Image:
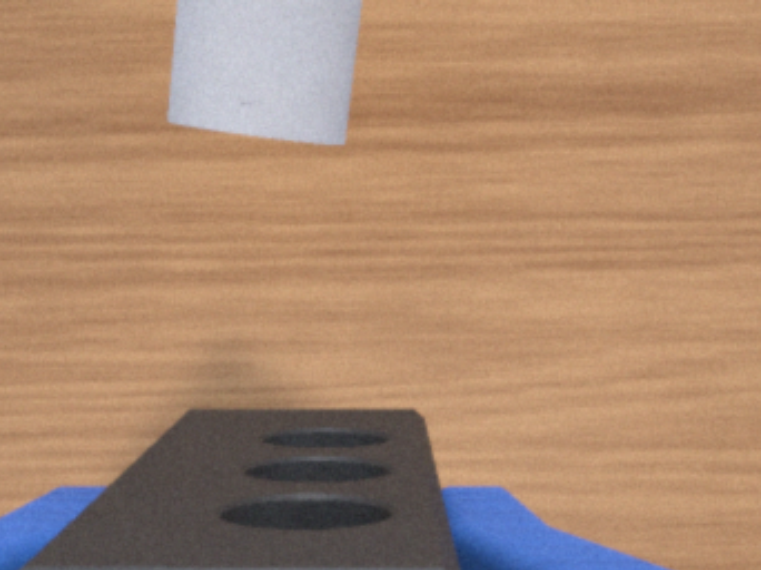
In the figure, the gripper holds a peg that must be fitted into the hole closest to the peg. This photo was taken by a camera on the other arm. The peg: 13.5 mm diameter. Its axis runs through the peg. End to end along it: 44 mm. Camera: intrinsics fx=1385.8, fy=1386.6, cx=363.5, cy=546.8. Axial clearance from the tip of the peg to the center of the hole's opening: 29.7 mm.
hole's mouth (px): [306, 510]
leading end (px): [256, 133]
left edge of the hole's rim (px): [219, 511]
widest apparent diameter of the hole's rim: 173 px
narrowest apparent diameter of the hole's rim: 34 px
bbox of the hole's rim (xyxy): [219, 494, 391, 528]
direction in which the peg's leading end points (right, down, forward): [-0.13, 0.94, 0.31]
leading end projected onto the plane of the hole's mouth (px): [263, 514]
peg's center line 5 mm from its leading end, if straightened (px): [255, 64]
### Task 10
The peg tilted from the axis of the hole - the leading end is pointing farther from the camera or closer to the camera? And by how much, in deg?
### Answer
farther, 5°
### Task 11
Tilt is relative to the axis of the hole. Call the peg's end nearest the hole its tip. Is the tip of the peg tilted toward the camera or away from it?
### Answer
away
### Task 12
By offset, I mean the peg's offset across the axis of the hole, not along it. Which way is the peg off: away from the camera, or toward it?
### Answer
toward
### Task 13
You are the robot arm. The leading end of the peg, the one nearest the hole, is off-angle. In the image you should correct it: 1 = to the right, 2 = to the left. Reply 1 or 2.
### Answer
1
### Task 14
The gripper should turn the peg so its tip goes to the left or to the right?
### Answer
So the tip goes to the right.
